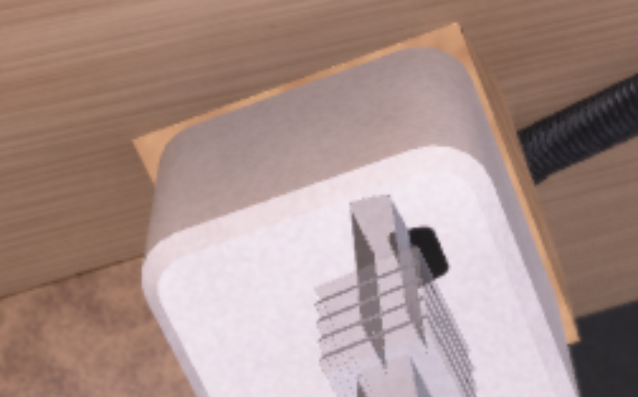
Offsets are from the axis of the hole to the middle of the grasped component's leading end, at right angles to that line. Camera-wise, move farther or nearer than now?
Farther
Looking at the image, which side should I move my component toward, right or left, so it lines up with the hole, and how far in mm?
Right, 3.2 mm
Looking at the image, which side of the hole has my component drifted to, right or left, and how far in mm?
Left, 3.2 mm
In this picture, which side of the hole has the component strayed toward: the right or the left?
It has strayed toward the left.
